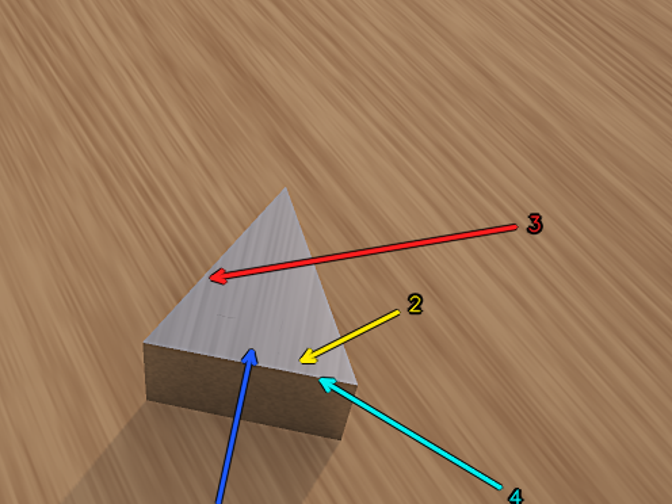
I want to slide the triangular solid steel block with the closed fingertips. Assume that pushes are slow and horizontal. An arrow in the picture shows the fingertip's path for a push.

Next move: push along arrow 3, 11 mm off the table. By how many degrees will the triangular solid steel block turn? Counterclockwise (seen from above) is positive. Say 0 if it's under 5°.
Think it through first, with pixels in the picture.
The push goes from (515, 227) to (212, 278).
In the picture, it goes mostly left.
The center of mass is at (258, 328).
The push's line passes above the center of mass.
Pushing left, above the center of mass, turns it counterclockwise.
Answer: 63
